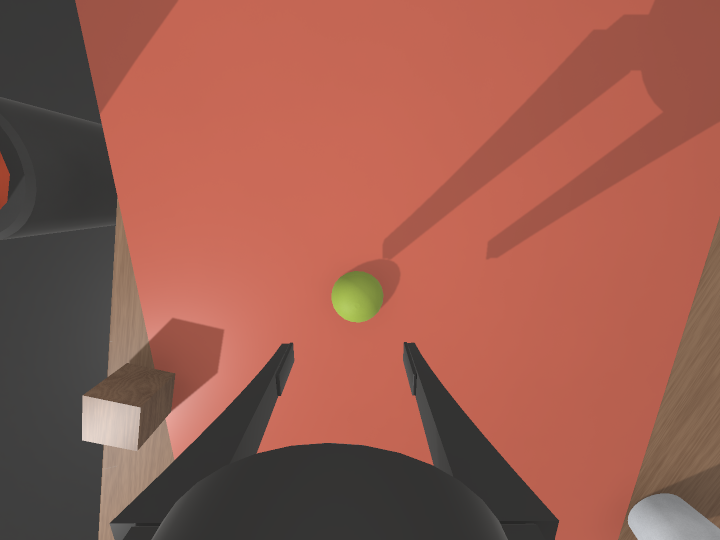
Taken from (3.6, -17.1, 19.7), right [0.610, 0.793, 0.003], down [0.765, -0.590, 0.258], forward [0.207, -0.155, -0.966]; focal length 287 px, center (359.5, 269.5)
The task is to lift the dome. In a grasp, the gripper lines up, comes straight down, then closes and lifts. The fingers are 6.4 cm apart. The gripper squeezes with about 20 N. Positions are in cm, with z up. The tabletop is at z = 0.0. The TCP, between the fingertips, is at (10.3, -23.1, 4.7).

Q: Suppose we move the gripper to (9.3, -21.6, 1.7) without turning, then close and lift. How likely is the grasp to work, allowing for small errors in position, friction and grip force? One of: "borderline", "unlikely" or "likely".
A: unlikely

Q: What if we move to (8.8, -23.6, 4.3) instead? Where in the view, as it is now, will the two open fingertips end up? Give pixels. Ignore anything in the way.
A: (273, 334) and (381, 334)

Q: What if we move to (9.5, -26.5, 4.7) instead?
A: (242, 373) and (349, 372)
